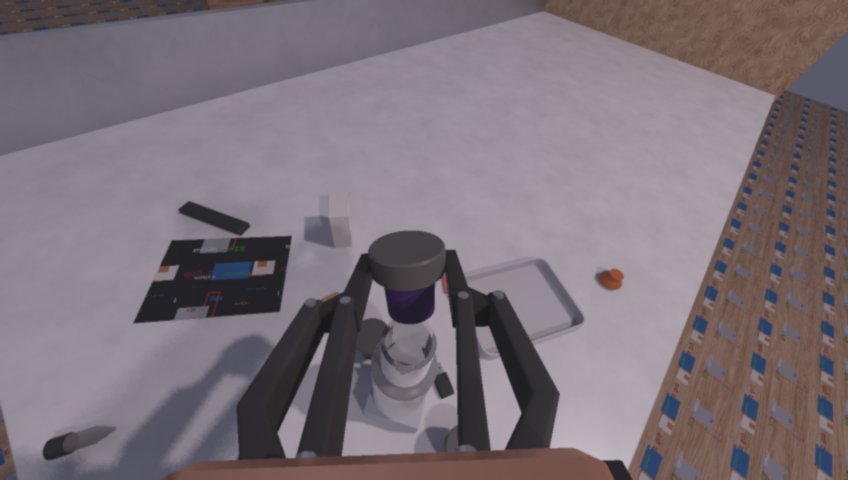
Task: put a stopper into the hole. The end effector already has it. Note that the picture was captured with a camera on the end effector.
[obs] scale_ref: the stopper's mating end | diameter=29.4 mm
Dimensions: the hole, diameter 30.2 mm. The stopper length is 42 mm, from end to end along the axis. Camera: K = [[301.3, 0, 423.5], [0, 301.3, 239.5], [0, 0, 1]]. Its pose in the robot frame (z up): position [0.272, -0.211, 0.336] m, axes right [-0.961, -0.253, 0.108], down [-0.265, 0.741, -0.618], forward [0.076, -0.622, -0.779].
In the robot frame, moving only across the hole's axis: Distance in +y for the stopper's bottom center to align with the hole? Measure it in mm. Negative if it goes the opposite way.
8.9

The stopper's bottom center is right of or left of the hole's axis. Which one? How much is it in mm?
Left, 2.2 mm

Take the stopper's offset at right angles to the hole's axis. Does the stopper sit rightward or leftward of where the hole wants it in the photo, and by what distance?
Leftward, 2.2 mm

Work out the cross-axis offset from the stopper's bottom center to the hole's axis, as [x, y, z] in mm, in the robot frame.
[-3.2, 8.9, 0.0]

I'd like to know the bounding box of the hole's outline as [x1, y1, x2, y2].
[385, 319, 431, 365]

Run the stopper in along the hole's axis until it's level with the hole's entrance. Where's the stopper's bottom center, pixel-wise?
[408, 327]

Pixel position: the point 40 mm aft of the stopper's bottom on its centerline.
[406, 248]

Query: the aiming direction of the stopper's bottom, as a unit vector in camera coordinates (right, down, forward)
[0.04, 0.90, 0.44]

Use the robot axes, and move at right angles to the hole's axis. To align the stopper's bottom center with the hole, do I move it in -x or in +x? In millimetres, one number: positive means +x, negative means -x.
-3.2

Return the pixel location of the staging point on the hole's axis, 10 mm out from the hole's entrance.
[410, 335]

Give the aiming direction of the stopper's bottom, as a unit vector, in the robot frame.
[-0.24, 0.38, -0.89]

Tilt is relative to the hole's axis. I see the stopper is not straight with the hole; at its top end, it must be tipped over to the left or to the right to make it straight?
It must be tipped to the right.

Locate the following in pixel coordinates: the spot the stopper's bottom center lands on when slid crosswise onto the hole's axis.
[412, 323]

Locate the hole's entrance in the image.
[408, 341]

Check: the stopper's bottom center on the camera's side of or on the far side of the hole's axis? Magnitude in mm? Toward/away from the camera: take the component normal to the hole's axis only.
Far side, 9.2 mm

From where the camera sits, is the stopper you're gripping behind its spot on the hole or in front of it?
Behind

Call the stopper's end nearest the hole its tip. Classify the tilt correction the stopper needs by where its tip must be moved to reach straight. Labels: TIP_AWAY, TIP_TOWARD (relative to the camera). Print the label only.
TIP_AWAY

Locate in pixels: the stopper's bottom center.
[411, 308]

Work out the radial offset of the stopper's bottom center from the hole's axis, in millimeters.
9.4 mm
